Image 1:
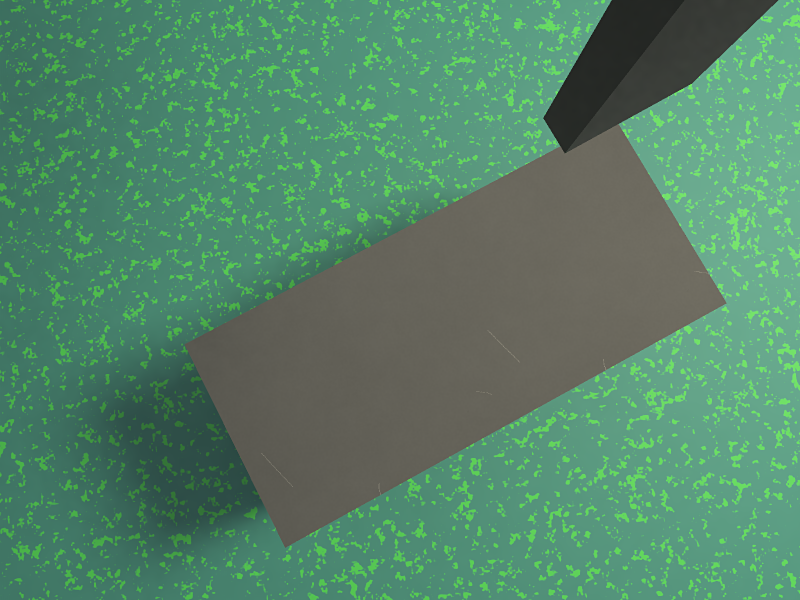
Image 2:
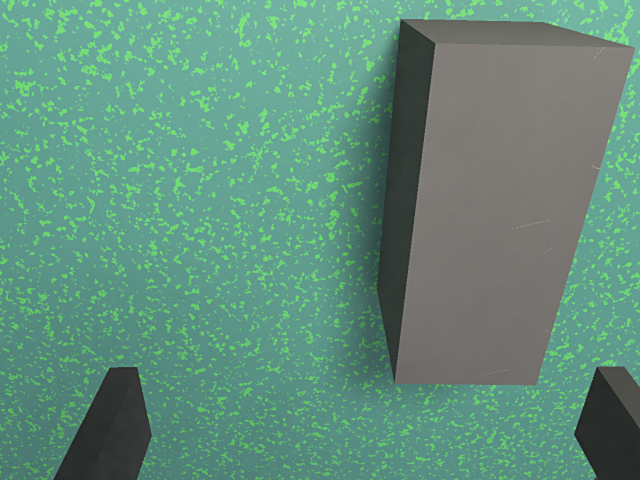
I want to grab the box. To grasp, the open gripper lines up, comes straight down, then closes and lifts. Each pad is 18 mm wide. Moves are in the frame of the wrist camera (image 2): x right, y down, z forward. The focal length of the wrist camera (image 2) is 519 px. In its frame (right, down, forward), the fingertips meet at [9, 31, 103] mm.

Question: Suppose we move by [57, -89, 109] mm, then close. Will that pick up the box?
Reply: Yes
